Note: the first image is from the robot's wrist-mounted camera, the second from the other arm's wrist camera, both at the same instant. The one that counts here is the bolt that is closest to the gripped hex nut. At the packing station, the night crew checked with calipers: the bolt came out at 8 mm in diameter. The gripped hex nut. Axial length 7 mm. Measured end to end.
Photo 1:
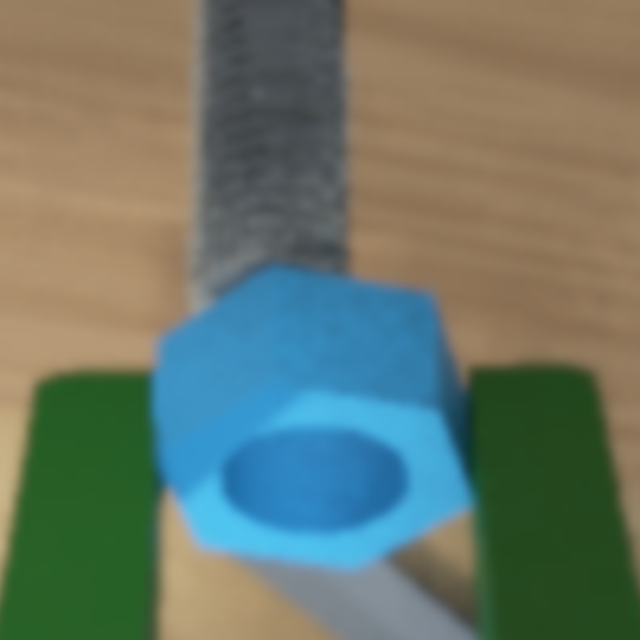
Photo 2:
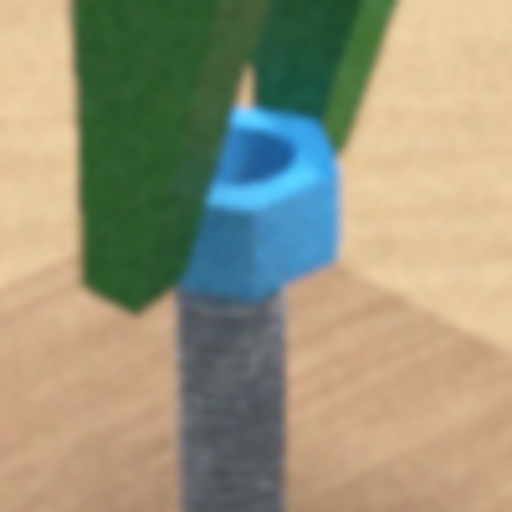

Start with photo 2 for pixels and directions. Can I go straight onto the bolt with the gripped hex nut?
Not yet. Move the gripped hex nut 2.5 mm away from the camera. Then guide it straight on.
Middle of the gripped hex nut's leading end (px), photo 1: [313, 360]
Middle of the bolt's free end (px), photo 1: [270, 309]
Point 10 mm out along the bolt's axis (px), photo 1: [270, 482]
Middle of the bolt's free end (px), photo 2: [230, 282]
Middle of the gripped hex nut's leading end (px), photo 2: [231, 247]
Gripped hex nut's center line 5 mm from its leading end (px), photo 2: [231, 180]
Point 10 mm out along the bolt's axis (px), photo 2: [229, 151]
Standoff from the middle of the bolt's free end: 4.2 mm
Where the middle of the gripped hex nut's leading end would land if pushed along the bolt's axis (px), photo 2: [232, 301]
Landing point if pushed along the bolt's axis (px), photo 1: [312, 289]
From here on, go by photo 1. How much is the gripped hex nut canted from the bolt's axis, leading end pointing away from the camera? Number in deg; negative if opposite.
0.0
